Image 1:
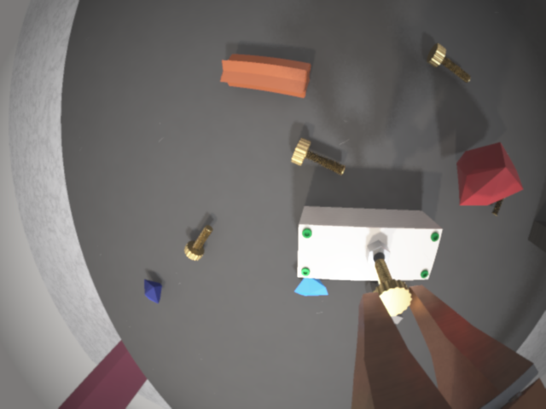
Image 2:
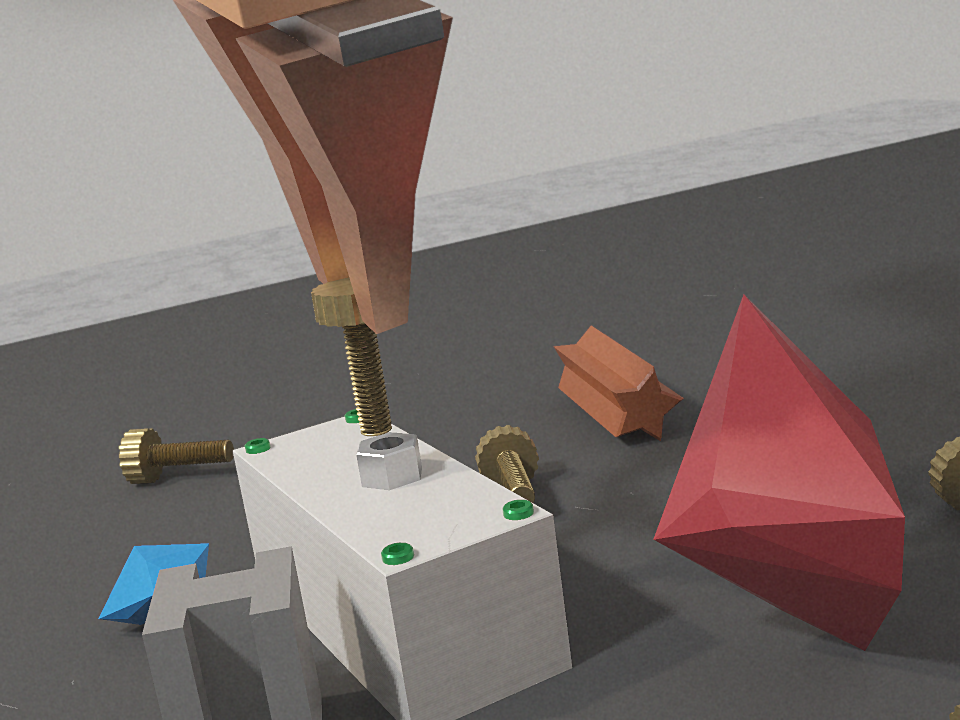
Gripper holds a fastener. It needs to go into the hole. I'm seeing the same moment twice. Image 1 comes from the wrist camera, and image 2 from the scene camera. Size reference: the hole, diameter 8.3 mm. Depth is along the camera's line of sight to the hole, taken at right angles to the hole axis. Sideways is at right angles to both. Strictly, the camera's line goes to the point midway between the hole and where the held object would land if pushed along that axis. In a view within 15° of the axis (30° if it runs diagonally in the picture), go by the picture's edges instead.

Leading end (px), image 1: (379, 264)
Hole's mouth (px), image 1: (379, 257)
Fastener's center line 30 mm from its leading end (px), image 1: (390, 294)
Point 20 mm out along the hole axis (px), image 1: (385, 276)
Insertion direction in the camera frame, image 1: [0.22, -0.29, 0.93]
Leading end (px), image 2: (376, 430)
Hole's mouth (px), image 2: (386, 443)
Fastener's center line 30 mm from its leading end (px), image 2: (356, 311)
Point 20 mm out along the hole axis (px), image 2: (373, 365)
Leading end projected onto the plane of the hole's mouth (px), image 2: (379, 445)
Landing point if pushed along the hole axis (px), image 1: (378, 260)
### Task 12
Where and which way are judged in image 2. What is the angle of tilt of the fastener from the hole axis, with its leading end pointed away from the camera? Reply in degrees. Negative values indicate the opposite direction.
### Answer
0
